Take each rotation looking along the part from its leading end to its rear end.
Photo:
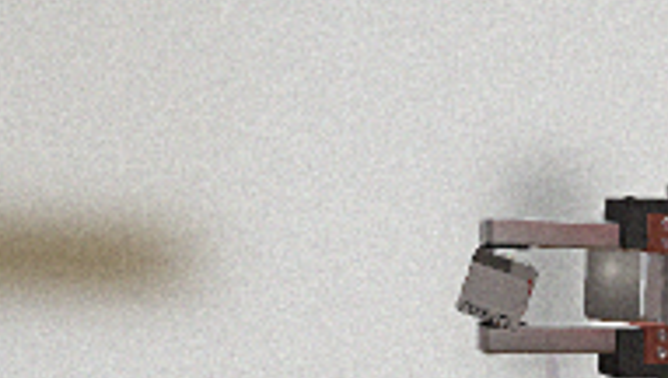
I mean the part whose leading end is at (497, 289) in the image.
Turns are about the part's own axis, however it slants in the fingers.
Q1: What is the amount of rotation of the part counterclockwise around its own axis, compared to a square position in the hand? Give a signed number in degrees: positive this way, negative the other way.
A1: -18
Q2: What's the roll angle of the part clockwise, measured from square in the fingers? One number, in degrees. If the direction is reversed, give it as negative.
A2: 18
